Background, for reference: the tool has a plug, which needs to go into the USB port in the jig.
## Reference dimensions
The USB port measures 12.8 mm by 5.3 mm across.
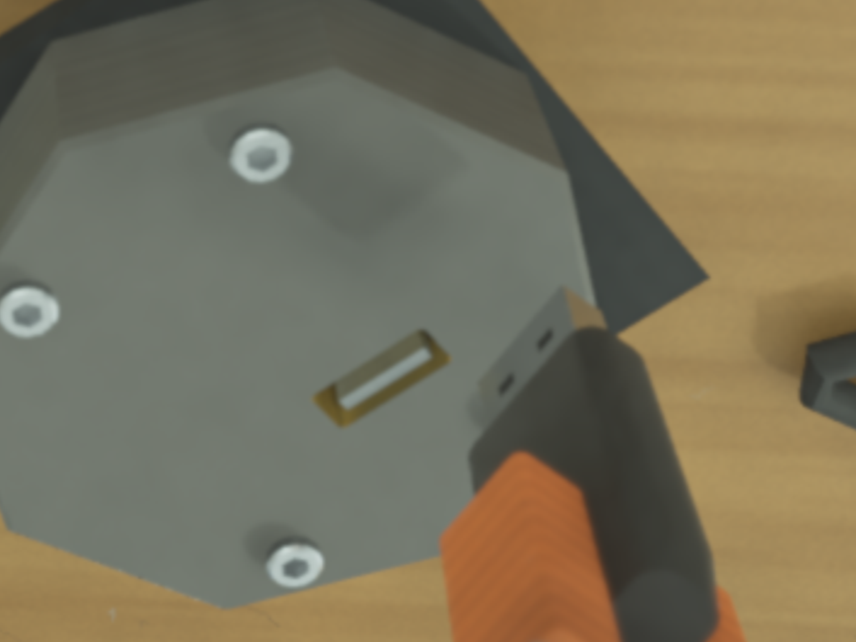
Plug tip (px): (538, 347)
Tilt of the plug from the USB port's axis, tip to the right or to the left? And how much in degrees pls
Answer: 3° right
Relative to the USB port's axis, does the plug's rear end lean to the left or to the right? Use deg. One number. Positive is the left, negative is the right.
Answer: 3
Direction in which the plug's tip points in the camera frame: [0.06, -0.27, 0.96]
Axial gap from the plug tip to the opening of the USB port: 7.2 mm
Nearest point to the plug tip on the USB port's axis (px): (395, 432)
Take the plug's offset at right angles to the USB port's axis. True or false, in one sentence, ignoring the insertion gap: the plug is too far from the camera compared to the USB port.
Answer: False, it is not too far from the camera.
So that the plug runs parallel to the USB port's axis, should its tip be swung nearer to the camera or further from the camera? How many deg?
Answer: 15° nearer
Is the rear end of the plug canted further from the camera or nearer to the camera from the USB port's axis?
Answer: Nearer
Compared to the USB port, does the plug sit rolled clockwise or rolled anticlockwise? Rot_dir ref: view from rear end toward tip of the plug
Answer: Anticlockwise
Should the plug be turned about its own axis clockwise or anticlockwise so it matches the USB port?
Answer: Clockwise
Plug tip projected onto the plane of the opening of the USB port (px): (520, 295)
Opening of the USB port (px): (381, 379)
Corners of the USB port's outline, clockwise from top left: (308, 397), (422, 326), (454, 360), (341, 430)
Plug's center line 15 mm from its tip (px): (559, 429)
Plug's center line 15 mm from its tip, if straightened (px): (581, 465)
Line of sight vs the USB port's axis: 42°
